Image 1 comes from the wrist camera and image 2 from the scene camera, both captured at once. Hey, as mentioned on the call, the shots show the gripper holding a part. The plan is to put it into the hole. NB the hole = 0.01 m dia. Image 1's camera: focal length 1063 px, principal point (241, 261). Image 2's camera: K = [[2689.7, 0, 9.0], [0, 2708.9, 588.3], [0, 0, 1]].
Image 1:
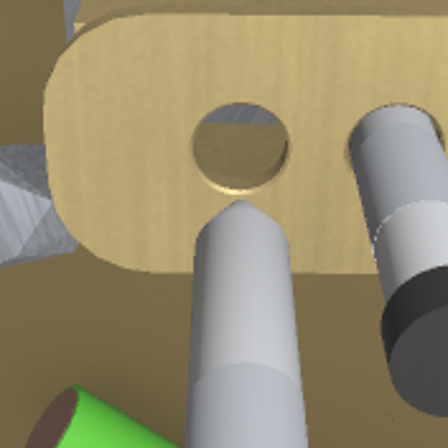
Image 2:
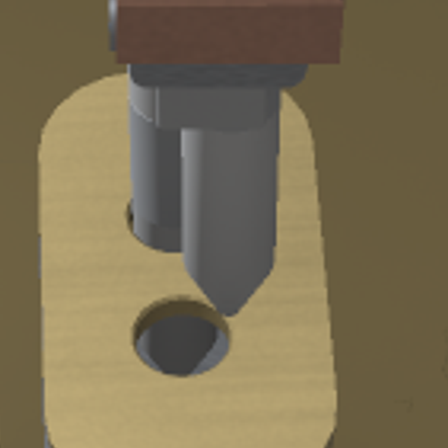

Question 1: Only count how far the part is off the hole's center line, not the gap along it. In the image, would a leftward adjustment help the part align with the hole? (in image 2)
Yes
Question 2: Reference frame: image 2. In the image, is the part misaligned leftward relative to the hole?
No
